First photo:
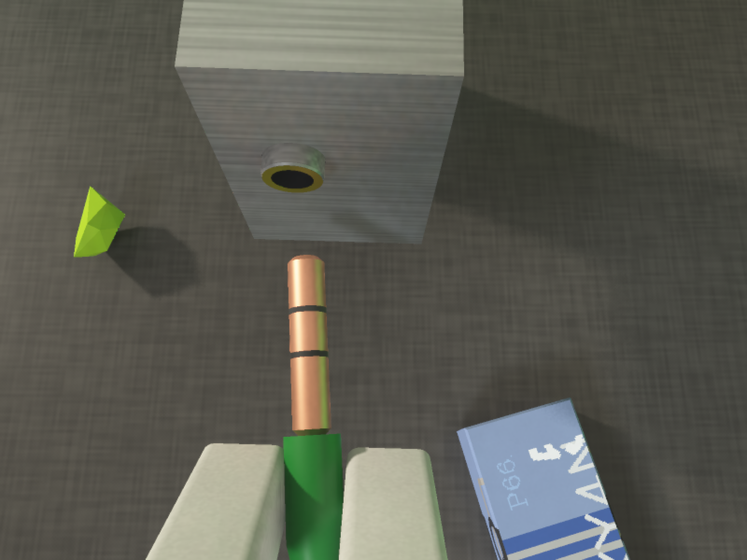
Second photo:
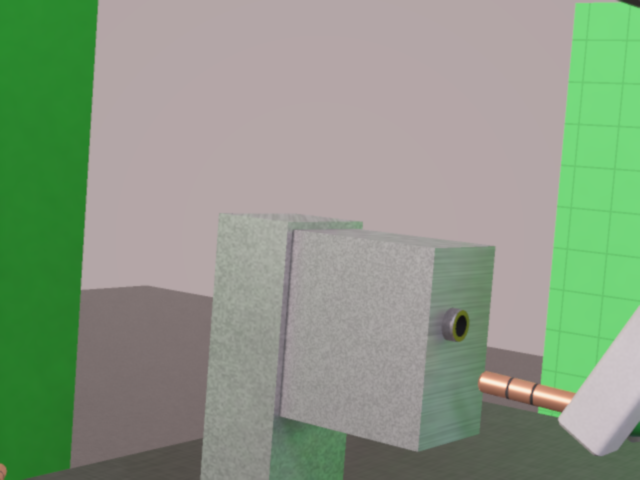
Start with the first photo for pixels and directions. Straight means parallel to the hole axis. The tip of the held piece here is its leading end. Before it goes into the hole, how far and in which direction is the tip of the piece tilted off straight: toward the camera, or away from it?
3° toward the camera
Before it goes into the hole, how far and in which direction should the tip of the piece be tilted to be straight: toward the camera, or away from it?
3° away from the camera
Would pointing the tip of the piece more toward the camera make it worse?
Yes
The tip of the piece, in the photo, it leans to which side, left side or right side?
left
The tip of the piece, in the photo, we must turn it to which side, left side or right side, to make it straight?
right
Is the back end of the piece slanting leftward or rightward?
It slants rightward.
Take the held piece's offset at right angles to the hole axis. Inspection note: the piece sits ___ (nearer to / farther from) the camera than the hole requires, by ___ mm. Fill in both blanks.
Farther from, 14.9 mm
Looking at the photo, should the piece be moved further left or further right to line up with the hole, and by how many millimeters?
Further left, 3.0 mm
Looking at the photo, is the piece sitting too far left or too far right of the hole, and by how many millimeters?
Too far right, 3.0 mm
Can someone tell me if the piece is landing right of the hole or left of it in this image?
It's landing right of it.
